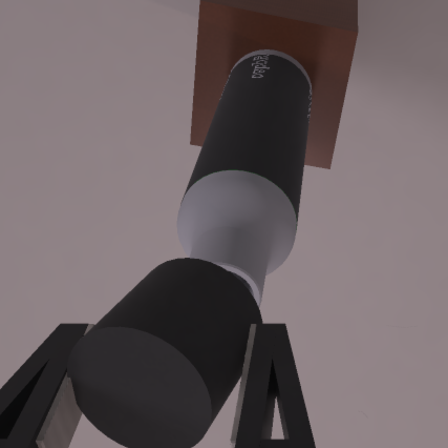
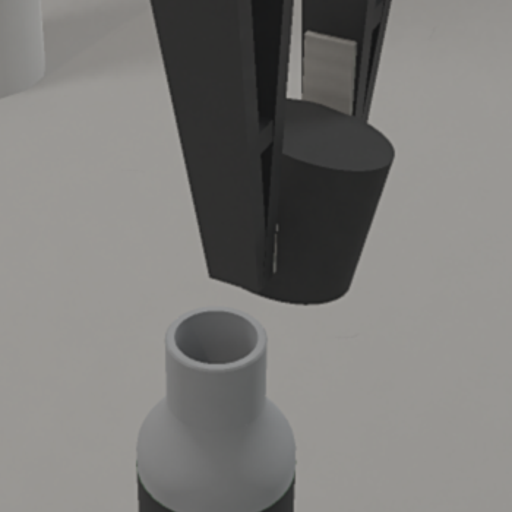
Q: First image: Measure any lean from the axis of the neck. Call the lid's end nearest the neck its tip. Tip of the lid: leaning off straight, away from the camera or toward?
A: Away
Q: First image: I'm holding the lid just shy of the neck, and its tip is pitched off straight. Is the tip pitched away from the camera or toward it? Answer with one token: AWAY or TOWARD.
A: AWAY
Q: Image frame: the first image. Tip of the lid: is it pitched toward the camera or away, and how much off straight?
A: Away, 5°
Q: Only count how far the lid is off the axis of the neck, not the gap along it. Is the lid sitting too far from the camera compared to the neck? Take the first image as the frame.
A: No
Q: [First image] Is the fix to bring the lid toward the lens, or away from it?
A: Away from the lens, 9.4 mm.
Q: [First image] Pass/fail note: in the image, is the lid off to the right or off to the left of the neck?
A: Off to the left
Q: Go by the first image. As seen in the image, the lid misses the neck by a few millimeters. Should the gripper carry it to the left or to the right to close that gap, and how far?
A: To the right, 2.4 mm
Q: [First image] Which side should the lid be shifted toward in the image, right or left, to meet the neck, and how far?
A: Right, 2.4 mm
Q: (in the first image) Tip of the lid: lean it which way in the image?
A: Left
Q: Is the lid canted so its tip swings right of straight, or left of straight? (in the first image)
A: Right
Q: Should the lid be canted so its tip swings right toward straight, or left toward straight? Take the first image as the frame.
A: Left
